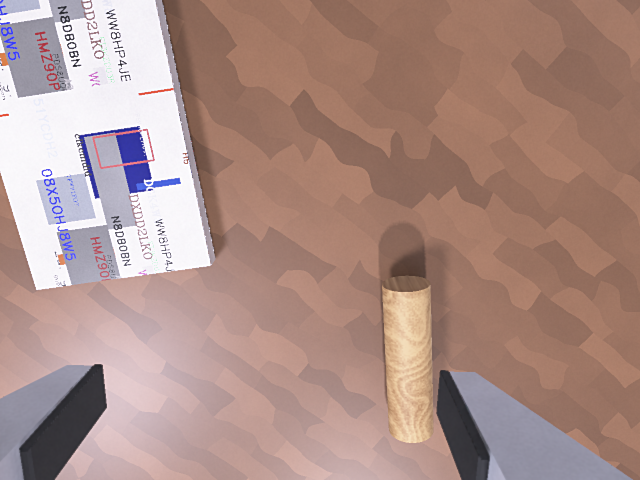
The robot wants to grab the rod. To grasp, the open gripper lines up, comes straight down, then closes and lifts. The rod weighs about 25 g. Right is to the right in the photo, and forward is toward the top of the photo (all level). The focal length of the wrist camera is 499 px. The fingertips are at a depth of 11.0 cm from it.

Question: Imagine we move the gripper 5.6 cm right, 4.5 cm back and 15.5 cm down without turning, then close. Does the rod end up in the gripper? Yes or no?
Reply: Yes

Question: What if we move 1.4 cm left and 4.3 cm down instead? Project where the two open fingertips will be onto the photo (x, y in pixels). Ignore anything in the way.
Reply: (120, 309) and (361, 313)
